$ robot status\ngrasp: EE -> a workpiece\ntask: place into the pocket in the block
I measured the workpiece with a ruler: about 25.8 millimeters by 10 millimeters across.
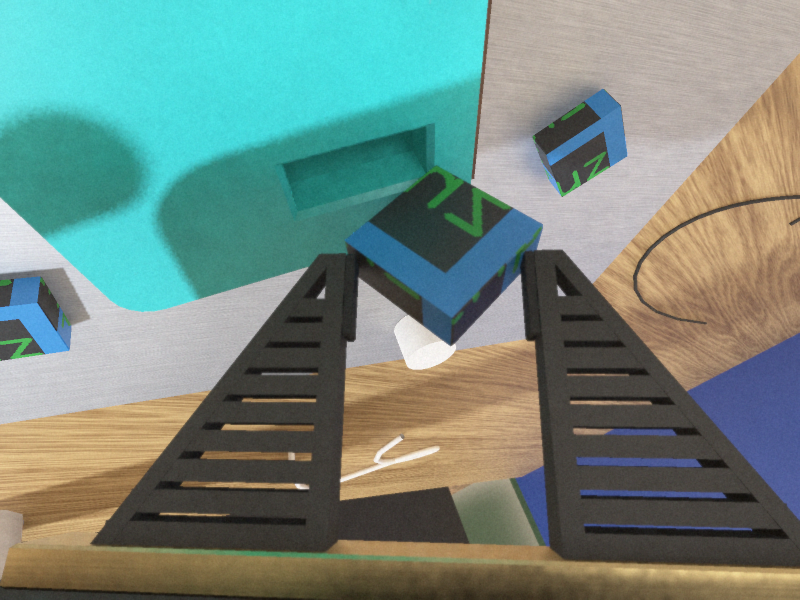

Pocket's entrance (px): [361, 174]
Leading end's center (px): [393, 218]
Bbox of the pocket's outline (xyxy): [282, 130, 428, 215]
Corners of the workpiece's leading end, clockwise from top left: [343, 239], [435, 164], [435, 200], [351, 272]
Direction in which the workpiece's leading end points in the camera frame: [-0.73, -0.54, 0.41]
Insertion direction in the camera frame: [-0.32, -0.78, 0.53]
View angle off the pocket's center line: 42 degrees
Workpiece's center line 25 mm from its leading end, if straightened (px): [438, 317]
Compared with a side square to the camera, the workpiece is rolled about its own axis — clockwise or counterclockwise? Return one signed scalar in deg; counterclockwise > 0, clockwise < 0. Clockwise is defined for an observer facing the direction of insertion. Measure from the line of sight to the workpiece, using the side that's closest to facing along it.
-32
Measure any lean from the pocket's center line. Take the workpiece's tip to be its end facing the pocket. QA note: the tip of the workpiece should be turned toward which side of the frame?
Right
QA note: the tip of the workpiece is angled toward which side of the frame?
Left
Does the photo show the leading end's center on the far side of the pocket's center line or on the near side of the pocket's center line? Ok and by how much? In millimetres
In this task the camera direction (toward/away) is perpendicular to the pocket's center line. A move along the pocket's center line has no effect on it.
Far side, 8 mm
